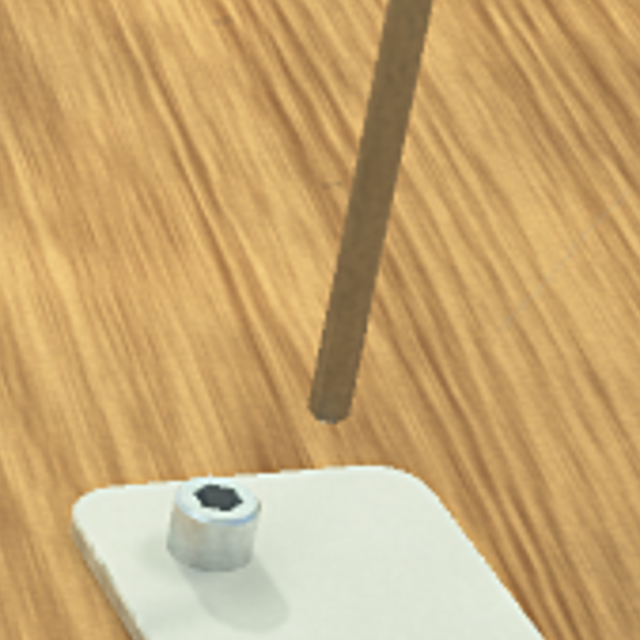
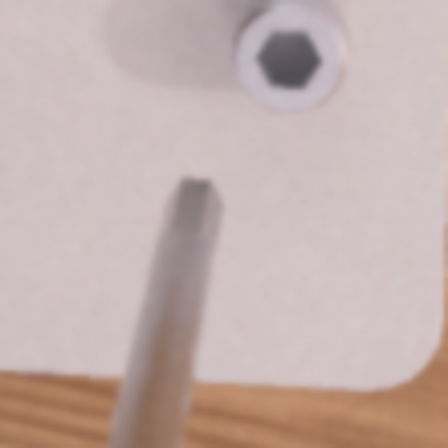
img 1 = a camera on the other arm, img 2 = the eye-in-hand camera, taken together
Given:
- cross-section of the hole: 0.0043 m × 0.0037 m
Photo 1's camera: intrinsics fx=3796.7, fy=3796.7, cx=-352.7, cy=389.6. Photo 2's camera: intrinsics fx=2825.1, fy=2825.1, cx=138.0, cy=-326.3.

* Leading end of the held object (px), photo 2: (195, 201)
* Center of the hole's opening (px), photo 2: (288, 59)
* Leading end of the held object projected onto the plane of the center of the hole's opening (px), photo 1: (305, 524)
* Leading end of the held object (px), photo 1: (327, 414)
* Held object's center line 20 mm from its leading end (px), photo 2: (170, 322)
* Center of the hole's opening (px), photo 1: (218, 497)
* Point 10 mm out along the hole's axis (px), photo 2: (283, 104)
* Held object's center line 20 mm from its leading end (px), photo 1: (370, 199)

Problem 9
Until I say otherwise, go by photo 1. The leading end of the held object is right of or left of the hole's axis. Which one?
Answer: Right
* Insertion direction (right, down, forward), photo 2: [0.09, -0.13, 0.99]

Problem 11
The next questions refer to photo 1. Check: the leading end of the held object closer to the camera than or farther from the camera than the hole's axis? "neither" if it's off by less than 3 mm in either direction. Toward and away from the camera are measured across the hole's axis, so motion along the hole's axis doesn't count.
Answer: neither
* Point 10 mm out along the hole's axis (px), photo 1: (236, 396)

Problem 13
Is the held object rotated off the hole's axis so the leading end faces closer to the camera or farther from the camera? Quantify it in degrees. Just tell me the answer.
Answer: 0°
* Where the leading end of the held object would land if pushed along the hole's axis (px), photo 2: (206, 147)
